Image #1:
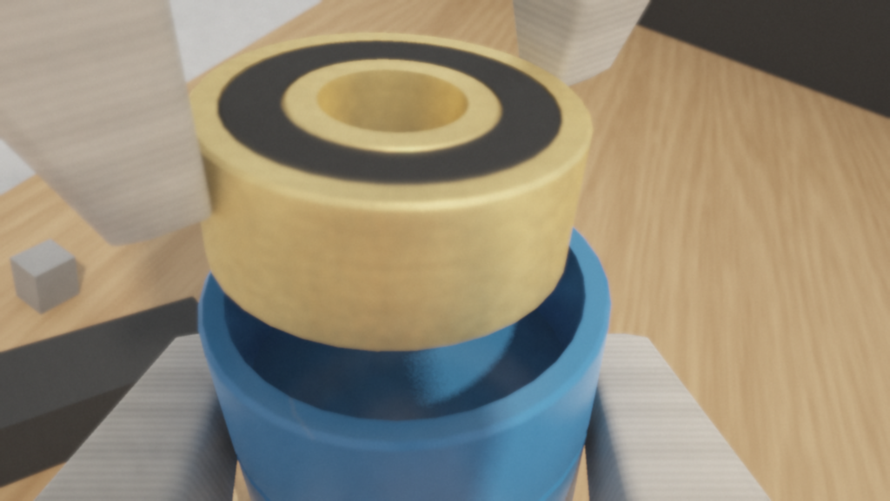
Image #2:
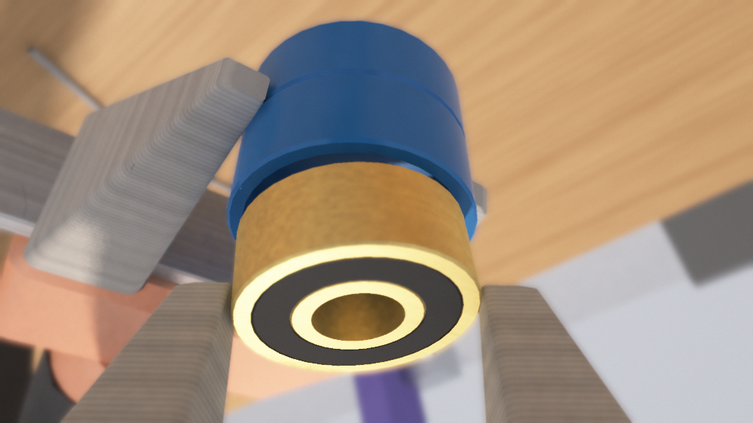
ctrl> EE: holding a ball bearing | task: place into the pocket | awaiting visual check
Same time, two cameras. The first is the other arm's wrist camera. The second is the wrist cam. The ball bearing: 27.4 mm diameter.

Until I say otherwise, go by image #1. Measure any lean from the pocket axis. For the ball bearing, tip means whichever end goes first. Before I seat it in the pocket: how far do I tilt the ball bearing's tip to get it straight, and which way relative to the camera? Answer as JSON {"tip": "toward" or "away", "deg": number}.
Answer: {"tip": "away", "deg": 2.4}

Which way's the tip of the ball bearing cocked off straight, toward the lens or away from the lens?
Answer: Toward

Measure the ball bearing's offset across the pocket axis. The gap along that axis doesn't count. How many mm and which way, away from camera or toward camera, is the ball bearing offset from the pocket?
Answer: 2 mm away from the camera.

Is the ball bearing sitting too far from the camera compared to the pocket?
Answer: Yes

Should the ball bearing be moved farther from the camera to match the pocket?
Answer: No

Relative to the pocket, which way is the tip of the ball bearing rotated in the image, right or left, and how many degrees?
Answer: Left, 4.0 degrees

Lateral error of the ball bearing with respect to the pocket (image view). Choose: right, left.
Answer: Left

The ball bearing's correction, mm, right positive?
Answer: 1 mm
